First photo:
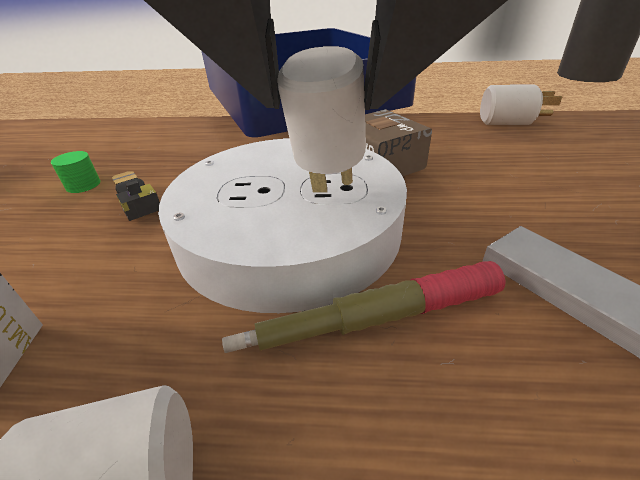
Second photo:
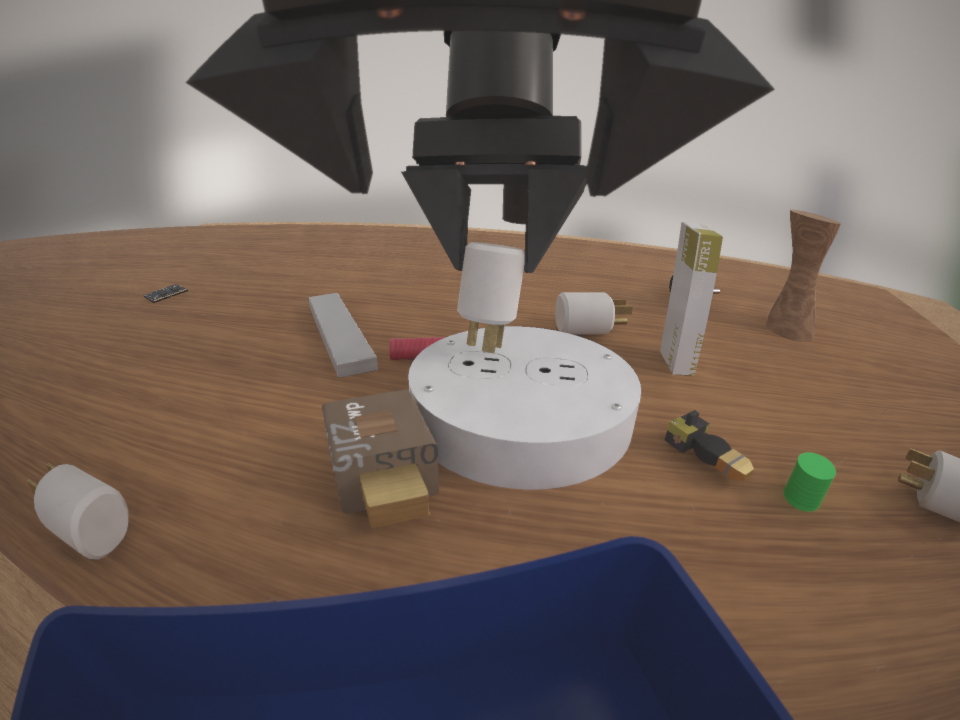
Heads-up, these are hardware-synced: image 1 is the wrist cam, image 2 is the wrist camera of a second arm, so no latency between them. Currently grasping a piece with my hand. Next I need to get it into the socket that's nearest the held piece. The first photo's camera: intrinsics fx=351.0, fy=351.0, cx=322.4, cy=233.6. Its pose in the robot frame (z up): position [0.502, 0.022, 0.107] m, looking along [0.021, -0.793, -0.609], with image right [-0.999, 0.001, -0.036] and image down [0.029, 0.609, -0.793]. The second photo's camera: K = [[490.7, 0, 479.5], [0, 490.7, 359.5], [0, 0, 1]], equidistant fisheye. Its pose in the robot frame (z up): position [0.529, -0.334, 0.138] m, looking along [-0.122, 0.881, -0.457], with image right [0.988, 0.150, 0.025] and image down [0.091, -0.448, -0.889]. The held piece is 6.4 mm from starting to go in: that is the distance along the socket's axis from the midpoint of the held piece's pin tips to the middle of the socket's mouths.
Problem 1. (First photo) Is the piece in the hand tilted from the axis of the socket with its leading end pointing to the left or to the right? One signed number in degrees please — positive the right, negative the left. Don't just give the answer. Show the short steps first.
Leading end at [334, 182]
50 mm back along its center line: [319, 67]
If it were straight, that would be at [331, 56]
The difference has a component of 12.0 px to the left
At about 2.93 px/mm, that's 12.0 / 2.93 = 4.1 mm
Its upper end leans asin(4.1 / 50) = 5° that way, so its leading end points to the right
=> 5

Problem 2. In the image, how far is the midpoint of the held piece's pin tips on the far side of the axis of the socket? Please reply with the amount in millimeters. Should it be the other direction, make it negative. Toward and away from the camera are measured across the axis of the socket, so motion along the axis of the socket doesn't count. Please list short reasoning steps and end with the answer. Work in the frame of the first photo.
The first photo: leading end at [334, 182], socket at [333, 188]
The second photo: leading end at [481, 347], socket at [479, 364]
Let g be the gap along the axis, d the offset away from the first photo's camera, and s the offset to the right in the first photo
s ≈ 0.1 mm
In the first photo it looks 2.6 mm out along the axis: 0.87 g + 0.5 d = 2.6
In the second photo it looks 8.4 mm out along the axis: 0.89 g - 0.46 d + 0.07 s = 8.4
Solving: g = 6.4 mm, d = -5.9 mm
=> -5.9

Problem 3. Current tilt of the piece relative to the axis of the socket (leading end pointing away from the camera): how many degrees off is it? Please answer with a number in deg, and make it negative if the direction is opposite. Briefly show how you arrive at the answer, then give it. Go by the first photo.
If it were straight, the piece would be seen about 61° from end-on
It's seen about 49° from end-on
Its upper end leans 61 - 49 = 12° nearer to the camera, so its leading end points further from the camera
=> 12

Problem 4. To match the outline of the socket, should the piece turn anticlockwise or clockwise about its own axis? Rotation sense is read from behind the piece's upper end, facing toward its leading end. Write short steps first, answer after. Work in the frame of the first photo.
Across its leading end, its midline runs from [315, 181] to [352, 182]
Matched to the socket, that would run from [315, 183] to [352, 180]
So it's rolled about 10° clockwise
=> Anticlockwise
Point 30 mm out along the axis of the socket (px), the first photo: [332, 124]
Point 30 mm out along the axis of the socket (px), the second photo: [481, 307]
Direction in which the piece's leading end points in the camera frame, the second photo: [-0.14, 0.95, 0.28]
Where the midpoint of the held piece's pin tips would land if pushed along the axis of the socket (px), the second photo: [481, 358]
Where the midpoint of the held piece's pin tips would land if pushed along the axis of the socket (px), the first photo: [334, 194]

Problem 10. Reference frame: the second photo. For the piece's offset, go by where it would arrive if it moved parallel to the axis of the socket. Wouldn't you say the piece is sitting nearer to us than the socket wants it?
No

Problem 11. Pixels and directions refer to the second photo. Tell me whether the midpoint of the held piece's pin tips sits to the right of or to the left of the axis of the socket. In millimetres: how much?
Right, 0.7 mm
